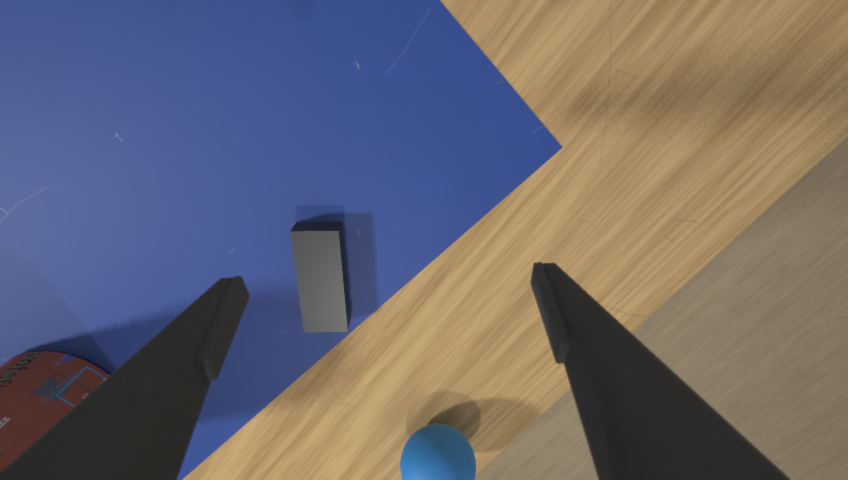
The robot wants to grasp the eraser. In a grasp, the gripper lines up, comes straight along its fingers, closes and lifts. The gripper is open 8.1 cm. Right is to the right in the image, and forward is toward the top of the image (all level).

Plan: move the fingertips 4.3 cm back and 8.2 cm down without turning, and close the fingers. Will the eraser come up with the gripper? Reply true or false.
false

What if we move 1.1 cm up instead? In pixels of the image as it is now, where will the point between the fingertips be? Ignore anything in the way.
(387, 298)

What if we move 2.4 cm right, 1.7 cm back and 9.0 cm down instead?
(449, 221)

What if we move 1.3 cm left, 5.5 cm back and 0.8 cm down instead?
(359, 406)

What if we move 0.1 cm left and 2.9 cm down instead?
(389, 239)
